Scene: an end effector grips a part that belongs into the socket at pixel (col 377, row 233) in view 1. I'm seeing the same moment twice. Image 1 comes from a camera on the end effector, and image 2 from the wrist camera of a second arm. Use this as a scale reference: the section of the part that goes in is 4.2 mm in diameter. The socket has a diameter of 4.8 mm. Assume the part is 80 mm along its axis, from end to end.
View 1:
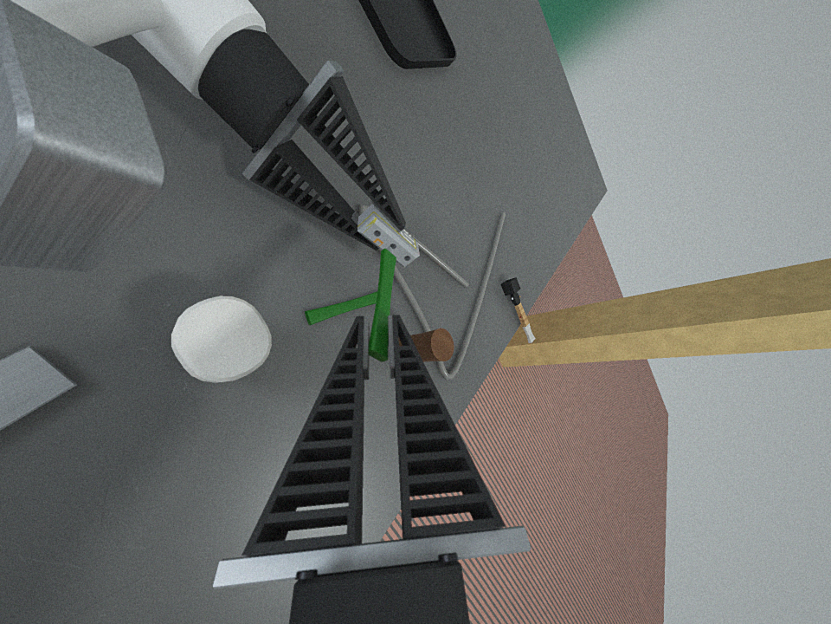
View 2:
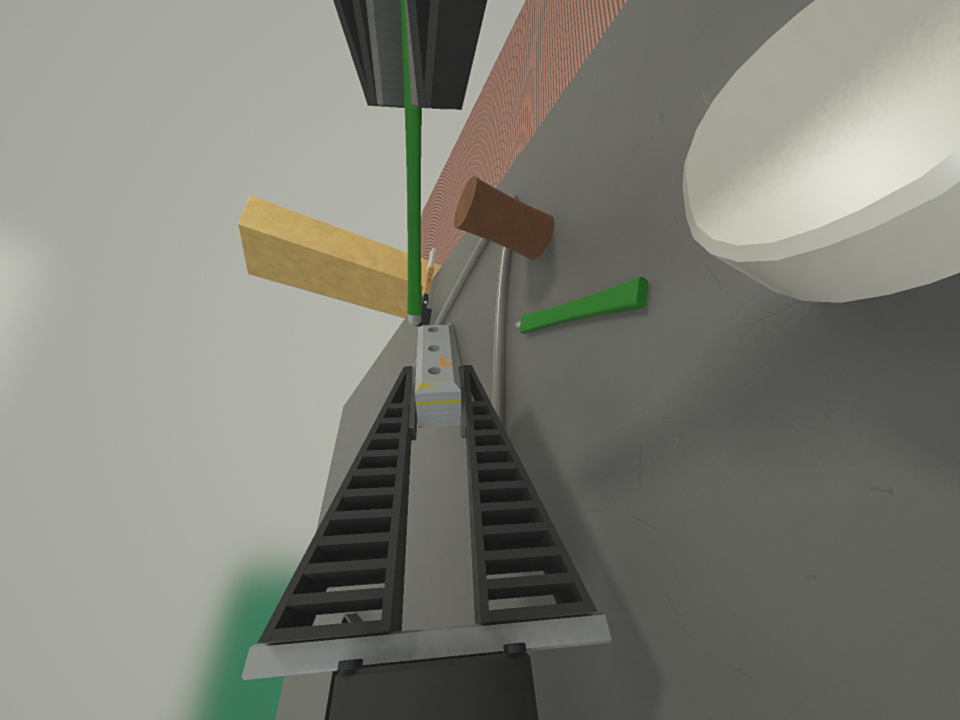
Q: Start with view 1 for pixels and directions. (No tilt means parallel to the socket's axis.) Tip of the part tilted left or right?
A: Right
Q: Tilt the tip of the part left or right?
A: Left
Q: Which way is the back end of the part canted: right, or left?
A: It's canted left.
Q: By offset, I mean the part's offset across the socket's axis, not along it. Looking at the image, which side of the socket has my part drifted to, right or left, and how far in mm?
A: Right, 7.6 mm
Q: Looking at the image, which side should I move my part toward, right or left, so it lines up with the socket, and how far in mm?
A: Left, 7.6 mm
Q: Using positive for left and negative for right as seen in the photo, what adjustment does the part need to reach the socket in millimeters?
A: +7.6 mm
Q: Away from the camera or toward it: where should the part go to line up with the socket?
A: Away from it
